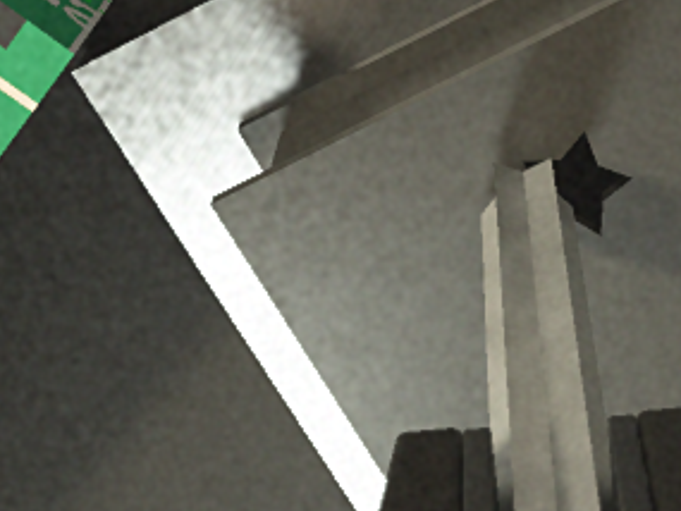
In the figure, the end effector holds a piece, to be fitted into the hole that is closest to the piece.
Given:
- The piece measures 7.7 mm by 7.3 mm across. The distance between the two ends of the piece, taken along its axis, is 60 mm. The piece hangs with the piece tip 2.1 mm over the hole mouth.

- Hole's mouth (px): (574, 187)
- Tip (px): (525, 197)
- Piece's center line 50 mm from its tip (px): (555, 501)
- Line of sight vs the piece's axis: 21°
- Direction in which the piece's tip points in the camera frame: [-0.10, -0.49, 0.87]
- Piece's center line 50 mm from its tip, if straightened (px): (550, 480)
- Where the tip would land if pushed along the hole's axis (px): (525, 188)
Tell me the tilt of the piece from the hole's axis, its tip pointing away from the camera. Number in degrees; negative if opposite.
-2
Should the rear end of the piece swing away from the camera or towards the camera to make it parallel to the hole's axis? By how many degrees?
Towards, 2°
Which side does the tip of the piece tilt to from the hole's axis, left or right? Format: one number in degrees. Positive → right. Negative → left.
0
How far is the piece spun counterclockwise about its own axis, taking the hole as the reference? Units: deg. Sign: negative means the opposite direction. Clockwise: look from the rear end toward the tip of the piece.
-22
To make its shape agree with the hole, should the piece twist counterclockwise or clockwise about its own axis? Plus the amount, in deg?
Counterclockwise, 22°
